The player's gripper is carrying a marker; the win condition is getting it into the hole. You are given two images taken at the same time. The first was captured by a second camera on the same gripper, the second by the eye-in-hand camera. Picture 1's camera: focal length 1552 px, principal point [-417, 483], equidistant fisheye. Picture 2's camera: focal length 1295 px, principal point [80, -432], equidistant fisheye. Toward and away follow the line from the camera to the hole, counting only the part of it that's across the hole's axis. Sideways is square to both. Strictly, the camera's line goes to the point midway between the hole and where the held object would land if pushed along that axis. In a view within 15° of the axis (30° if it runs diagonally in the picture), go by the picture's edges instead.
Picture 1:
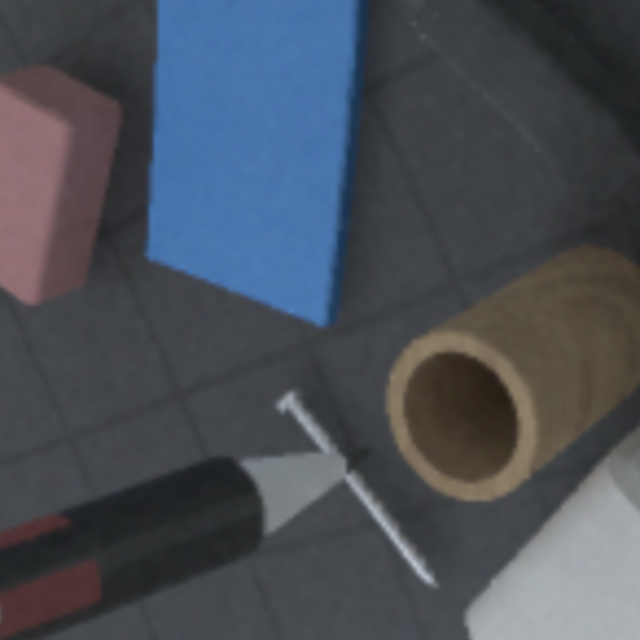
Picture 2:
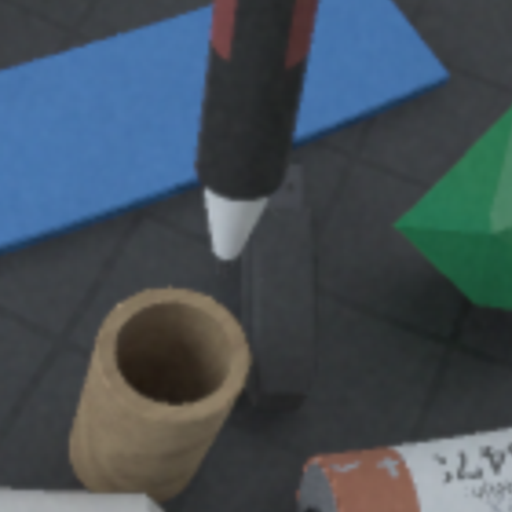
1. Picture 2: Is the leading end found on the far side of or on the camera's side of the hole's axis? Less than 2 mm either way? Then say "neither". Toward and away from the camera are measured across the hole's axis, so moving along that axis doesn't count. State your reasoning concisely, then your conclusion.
Picture 2: leading end at [222, 274], hole at [173, 352]
Picture 1: leading end at [368, 452], hole at [460, 417]
Let g be the gap along the axis, d the offset away from picture 2's camera, and s the offset to the right in picture 2
s ≈ 2.2 mm
In picture 2 it looks 12.2 mm out along the axis: 0.42 g + 0.91 d - 0.01 s = 12.2
In picture 1 it looks 11.0 mm out along the axis: 0.57 g - 0.1 d - 0.82 s = 11.0
Solving: g = 23.0 mm, d = 2.8 mm
So: Far side
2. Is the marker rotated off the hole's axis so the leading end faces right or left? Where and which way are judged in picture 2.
Right
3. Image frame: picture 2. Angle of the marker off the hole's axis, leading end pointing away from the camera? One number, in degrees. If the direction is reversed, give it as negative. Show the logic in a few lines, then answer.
Leading end at [222, 274]
30 mm back along its center line: [247, 125]
If it were straight, that would be at [269, 157]
The difference has a component of 26.1 px away from the camera
At about 7.08 px/mm, that's 26.1 / 7.08 = 3.7 mm
Its rear end leans asin(3.7 / 30) = 7° that way, so its leading end points towards the camera
So: -7
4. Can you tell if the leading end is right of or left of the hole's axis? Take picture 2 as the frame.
Right
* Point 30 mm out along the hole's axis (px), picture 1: [334, 502]
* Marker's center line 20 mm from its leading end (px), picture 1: [245, 500]
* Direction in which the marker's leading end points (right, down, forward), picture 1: [0.92, -0.26, 0.29]
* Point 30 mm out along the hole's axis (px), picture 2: [209, 262]
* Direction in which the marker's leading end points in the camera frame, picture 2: [-0.02, 0.92, 0.39]
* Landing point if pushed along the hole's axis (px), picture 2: [194, 342]
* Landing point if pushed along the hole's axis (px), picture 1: [462, 391]
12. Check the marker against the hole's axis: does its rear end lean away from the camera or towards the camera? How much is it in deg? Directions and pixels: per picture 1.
6° away
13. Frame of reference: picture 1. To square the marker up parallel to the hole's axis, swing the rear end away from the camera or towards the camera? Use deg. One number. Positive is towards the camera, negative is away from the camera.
6
